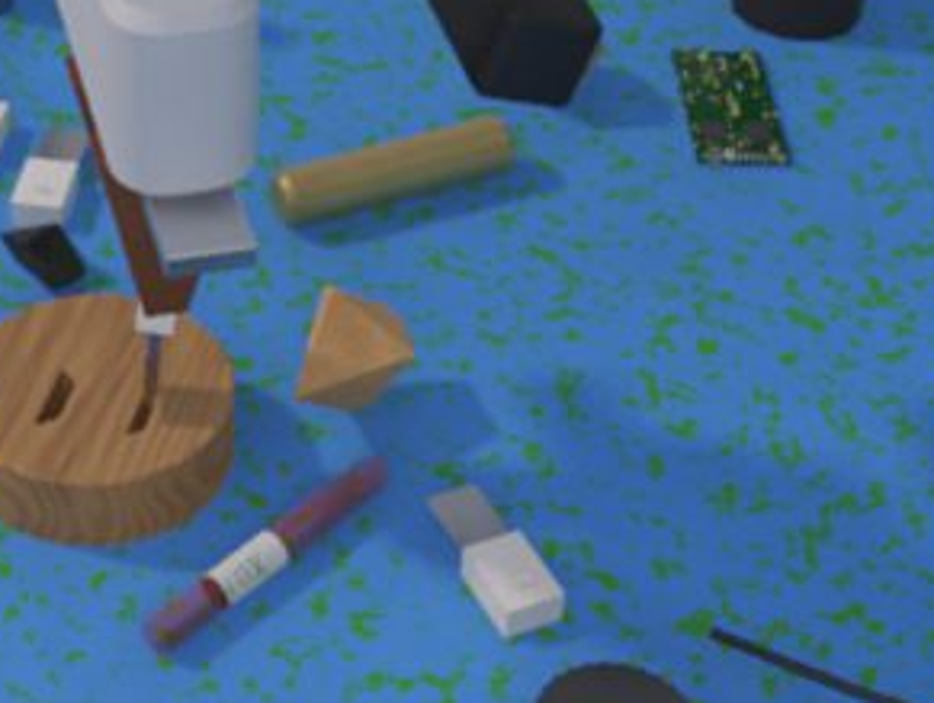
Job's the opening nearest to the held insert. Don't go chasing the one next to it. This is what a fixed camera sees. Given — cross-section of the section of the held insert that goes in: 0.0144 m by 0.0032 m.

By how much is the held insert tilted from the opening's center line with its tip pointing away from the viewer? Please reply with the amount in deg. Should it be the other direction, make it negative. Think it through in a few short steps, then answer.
If it were straight, the held insert would be seen about 47° from end-on
It's seen about 60° from end-on
Its top leans 60 - 47 = 13° away from the viewer, so its tip points toward the viewer
Answer: -13
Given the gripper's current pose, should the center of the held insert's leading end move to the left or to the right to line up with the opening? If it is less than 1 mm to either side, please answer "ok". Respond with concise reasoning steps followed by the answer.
Tip at (150, 390), opening at (142, 414)
Gap along the axis ≈ 3.8 mm
Pushed straight in, it lands at (151, 401)
Its miss has a component of 9.3 px to the right
Scale that way ≈ 3.9 px/mm
Offset = 9.3 / 3.9 = 2.4 mm
Answer: Left
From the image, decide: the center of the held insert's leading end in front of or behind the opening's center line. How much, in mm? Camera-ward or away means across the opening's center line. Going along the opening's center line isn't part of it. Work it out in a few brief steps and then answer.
Tip at (150, 390), opening at (142, 414)
Gap along the axis ≈ 3.8 mm
Pushed straight in, it lands at (151, 401)
Its miss has a component of 12.8 px away from the viewer
Scale that way ≈ 2.69 px/mm
Offset = 12.8 / 2.69 = 4.8 mm
Answer: 4.8 mm behind
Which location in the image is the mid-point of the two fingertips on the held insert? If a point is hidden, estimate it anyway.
(155, 280)
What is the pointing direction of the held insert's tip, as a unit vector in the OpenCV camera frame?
[-0.09, 0.89, 0.44]
